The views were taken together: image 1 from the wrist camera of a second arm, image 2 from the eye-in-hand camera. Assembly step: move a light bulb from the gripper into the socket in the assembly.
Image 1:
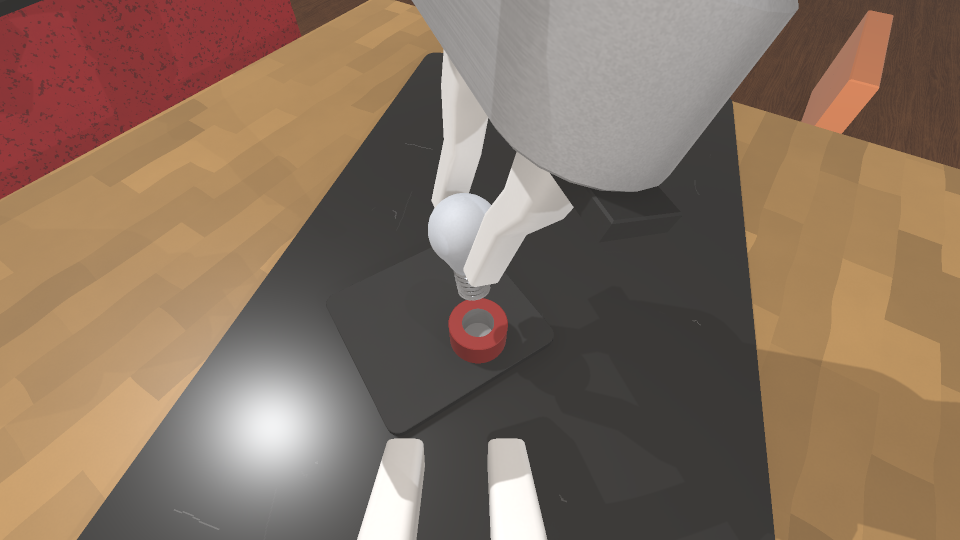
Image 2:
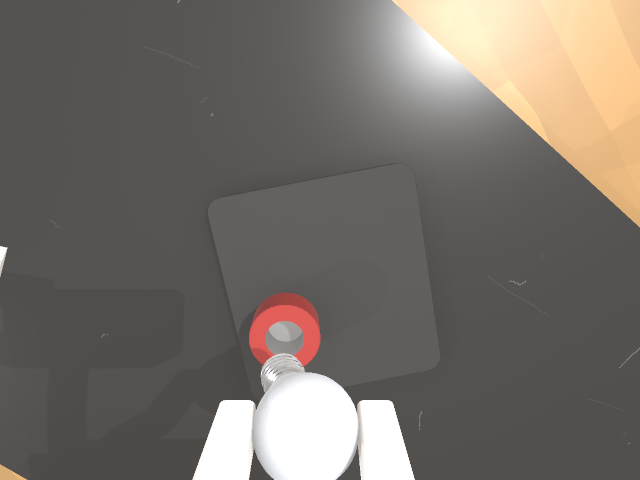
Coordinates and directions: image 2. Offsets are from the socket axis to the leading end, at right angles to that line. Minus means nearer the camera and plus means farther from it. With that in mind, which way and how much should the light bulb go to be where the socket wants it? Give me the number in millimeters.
+2 mm
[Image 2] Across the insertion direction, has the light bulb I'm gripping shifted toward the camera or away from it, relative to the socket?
It has shifted toward the camera.
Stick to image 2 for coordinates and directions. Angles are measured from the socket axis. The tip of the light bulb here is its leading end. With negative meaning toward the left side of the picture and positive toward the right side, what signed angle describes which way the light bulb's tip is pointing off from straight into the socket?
-14°
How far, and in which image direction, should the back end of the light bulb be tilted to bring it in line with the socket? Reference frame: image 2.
14° to the left
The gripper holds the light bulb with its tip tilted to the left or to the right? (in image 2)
The tip is tilted to the left.
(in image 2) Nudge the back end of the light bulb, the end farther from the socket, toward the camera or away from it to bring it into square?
Away from it
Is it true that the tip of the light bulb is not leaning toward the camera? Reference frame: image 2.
Yes
